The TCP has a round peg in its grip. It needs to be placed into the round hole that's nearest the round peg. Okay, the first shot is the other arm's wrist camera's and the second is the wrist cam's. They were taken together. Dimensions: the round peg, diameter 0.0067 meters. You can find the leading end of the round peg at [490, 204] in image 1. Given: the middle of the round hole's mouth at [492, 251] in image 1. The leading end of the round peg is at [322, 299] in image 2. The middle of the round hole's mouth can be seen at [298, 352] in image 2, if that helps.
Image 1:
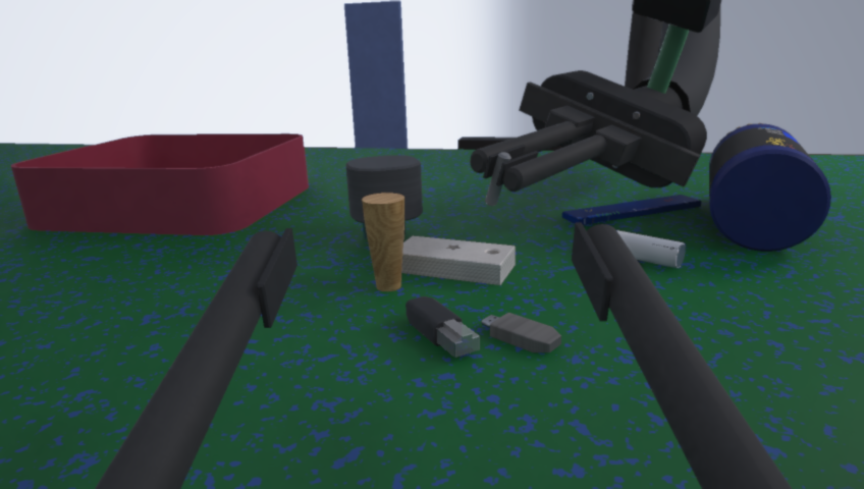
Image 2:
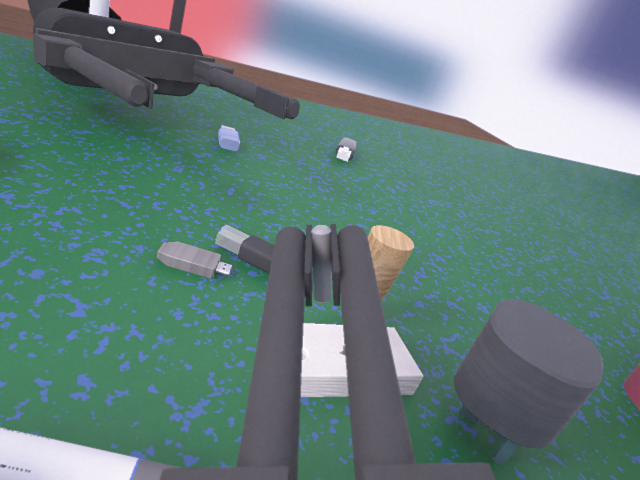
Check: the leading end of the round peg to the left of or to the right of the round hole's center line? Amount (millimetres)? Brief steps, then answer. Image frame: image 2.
Tip at [322, 299], round hole at [298, 352]
Gap along the axis ≈ 26.9 mm
Pushed straight in, it lands at [301, 352]
Its miss has a component of 3.2 px to the right
Scale that way ≈ 2.52 px/mm
Offset = 3.2 / 2.52 = 1.3 mm
Answer: Right, 1.3 mm
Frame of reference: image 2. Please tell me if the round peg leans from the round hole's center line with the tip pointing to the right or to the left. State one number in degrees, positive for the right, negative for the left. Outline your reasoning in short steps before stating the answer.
Tip at [322, 299]
20 mm back along its center line: [321, 252]
If it were straight, that would be at [340, 255]
The difference has a component of 18.4 px to the left
At about 2.83 px/mm, that's 18.4 / 2.83 = 6.5 mm
Its top leans asin(6.5 / 20) = 19° that way, so its tip points to the right
Answer: 19
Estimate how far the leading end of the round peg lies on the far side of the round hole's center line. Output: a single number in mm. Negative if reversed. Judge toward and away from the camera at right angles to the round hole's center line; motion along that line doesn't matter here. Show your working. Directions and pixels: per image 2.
Image 2: tip at [322, 299], round hole at [298, 352]
Image 1: tip at [490, 204], round hole at [492, 251]
Let g be the gap along the axis, d the offset away from image 2's camera, and s the offset to the right in image 2
s ≈ 1.3 mm
In image 2 it looks 20.9 mm out along the axis: 0.76 g + 0.64 d = 20.9
In image 1 it looks 25.5 mm out along the axis: 0.94 g - 0.24 d + 0.25 s = 25.5
Solving: g = 26.9 mm, d = 0.7 mm
Answer: 0.7
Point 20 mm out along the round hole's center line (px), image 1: [492, 216]
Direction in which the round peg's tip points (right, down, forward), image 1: [-0.20, 0.82, 0.53]
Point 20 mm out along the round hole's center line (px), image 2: [313, 313]
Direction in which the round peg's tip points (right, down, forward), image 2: [0.02, 0.89, 0.45]
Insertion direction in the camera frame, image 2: [-0.31, 0.84, 0.45]
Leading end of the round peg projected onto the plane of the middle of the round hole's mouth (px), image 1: [490, 250]
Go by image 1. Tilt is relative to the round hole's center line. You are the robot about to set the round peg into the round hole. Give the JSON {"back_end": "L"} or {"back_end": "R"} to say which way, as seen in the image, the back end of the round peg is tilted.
{"back_end": "R"}
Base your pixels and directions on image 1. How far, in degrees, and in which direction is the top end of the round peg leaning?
15° to the right
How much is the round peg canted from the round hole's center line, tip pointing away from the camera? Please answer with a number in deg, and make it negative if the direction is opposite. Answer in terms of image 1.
12
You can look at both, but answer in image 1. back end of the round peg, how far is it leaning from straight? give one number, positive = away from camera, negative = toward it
-12°
